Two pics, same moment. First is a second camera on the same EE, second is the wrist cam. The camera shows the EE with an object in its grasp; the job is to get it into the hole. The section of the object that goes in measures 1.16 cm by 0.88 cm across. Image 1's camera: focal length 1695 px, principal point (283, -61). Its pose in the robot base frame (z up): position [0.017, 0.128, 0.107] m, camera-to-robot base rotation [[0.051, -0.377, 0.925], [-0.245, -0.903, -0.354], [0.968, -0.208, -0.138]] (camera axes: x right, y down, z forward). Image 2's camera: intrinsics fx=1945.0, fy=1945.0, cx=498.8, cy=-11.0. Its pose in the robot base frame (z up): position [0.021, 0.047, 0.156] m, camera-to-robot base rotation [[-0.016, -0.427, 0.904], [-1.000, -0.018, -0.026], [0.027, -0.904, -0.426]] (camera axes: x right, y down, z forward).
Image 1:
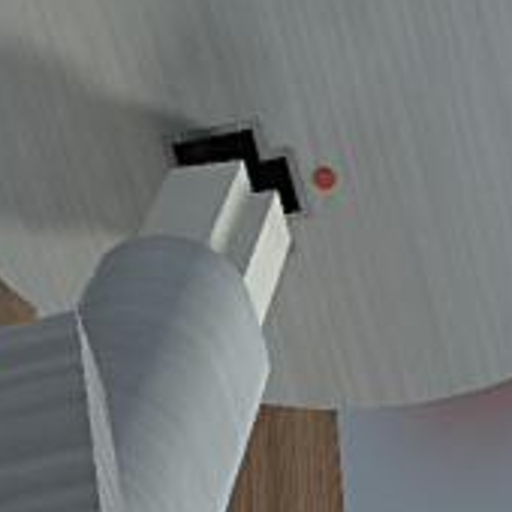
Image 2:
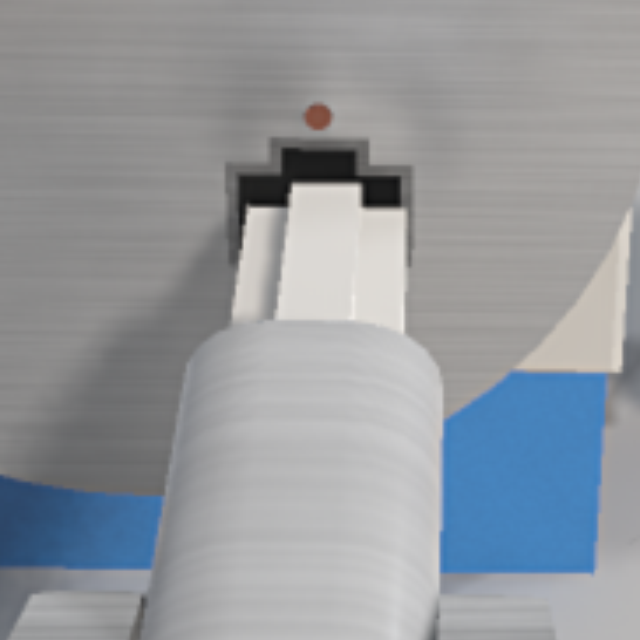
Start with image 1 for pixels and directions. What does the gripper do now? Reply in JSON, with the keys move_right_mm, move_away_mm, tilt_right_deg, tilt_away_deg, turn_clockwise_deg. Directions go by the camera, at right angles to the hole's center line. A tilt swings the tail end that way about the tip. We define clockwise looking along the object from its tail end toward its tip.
{"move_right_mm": 0.1, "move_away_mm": -0.9, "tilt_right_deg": 8, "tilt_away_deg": -3, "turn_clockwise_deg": 0}
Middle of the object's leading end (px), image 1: (224, 220)
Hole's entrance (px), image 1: (229, 195)
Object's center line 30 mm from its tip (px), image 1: (128, 452)
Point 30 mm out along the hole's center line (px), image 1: (195, 411)
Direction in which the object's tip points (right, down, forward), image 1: [0.20, -0.40, 0.89]
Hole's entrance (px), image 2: (319, 215)
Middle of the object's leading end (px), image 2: (328, 239)
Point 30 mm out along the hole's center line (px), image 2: (286, 474)
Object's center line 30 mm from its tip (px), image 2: (297, 562)
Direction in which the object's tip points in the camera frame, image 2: [-0.01, -0.56, 0.83]
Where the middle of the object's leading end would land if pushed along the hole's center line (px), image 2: (330, 220)
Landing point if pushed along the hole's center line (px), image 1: (226, 204)
